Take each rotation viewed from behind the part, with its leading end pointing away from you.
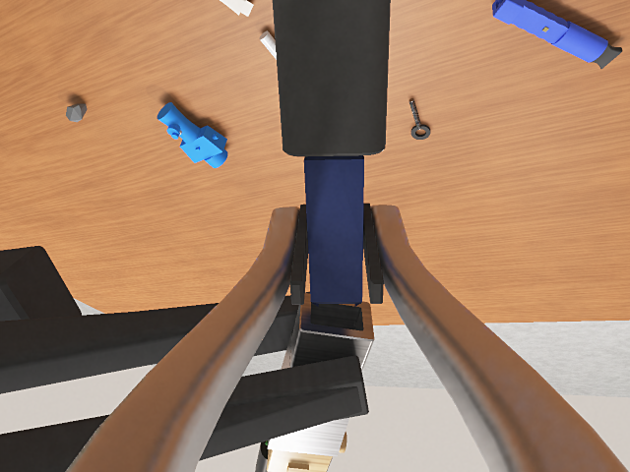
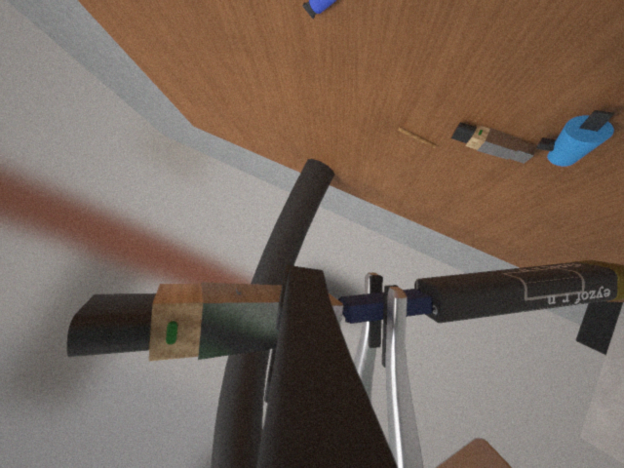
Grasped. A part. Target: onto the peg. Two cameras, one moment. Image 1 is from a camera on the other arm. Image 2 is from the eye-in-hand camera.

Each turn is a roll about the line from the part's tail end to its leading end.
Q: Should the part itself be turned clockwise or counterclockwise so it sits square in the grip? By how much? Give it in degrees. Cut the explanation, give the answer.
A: 7° clockwise
